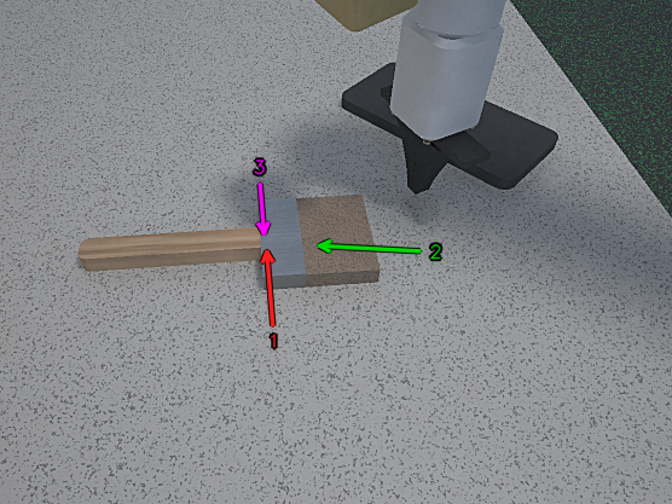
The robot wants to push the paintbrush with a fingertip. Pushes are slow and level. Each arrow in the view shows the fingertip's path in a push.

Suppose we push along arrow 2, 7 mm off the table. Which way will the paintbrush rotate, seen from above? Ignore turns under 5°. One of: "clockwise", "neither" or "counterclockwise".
neither
